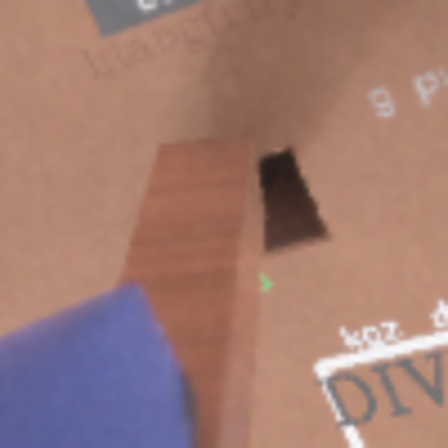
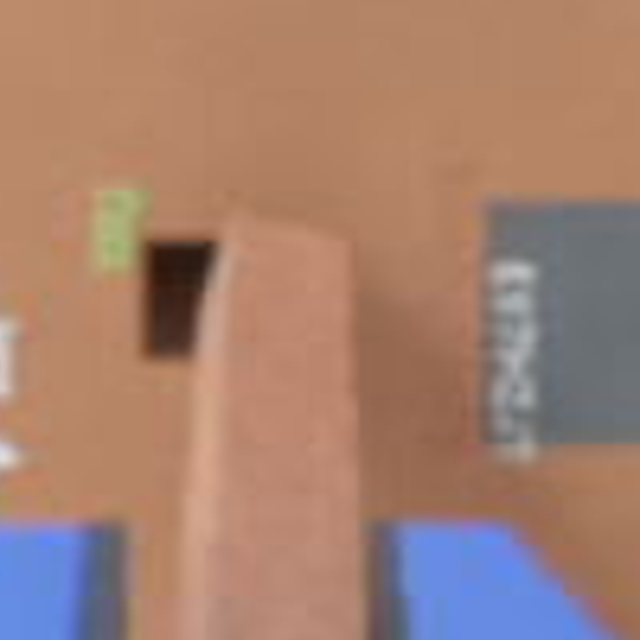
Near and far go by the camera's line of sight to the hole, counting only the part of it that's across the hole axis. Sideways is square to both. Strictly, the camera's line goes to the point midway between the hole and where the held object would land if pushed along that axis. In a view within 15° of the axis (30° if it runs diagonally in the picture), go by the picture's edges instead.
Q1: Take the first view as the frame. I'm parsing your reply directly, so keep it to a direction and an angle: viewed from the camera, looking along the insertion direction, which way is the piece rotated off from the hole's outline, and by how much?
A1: clockwise 16°

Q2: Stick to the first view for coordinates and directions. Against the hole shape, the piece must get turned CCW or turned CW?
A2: CCW

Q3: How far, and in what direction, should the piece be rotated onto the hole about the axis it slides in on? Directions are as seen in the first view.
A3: 16 degrees counterclockwise

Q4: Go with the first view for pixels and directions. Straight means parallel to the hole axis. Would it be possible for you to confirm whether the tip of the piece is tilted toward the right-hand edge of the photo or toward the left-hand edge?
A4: It is tilted toward the left-hand edge.

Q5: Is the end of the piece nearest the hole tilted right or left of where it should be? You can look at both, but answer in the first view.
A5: left

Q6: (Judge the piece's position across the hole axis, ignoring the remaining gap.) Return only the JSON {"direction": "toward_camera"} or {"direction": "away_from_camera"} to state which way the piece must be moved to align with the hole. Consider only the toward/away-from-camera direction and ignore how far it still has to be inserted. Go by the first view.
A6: {"direction": "away_from_camera"}

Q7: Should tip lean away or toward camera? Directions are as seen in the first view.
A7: toward

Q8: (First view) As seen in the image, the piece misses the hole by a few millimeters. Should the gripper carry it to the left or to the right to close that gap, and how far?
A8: To the right, 5 mm

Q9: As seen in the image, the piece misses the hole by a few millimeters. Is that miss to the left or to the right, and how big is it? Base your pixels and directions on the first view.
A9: To the left, 5 mm
